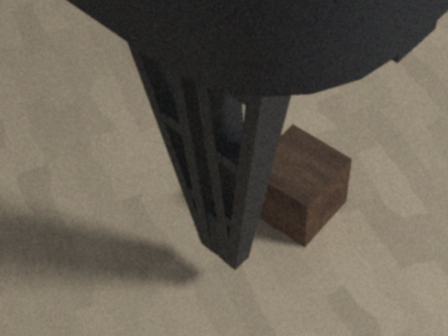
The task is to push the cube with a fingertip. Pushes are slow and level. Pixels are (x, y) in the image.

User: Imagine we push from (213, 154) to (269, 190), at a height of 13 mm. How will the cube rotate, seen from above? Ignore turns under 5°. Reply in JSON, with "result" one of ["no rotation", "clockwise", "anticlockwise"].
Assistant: {"result": "anticlockwise"}
